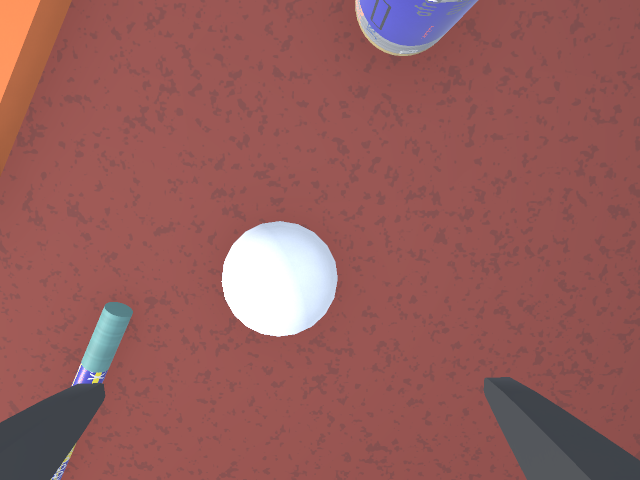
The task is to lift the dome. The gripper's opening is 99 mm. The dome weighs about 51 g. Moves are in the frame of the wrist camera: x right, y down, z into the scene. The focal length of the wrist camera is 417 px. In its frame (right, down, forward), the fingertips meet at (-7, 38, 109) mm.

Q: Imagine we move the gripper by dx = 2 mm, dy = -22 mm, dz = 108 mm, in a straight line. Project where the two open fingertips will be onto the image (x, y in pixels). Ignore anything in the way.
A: (214, 273) and (404, 269)

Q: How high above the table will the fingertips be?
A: 33 mm

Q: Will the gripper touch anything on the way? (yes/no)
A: no

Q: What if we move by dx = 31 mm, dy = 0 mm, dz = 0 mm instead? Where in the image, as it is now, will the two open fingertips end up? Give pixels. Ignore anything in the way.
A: (222, 389) and (604, 384)

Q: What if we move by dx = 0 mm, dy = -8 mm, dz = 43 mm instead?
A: (165, 326) and (436, 322)

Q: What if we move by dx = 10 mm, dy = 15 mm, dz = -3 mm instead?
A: (136, 452) and (526, 448)

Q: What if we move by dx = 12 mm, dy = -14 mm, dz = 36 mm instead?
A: (193, 313) and (477, 308)

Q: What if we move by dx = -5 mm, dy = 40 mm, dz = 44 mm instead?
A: (151, 454) and (421, 451)

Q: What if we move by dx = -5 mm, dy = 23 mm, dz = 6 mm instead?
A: (97, 463) and (457, 459)

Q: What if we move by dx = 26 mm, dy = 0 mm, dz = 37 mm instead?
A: (231, 352) and (516, 347)

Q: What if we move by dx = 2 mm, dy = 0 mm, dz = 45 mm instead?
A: (171, 346) and (439, 341)
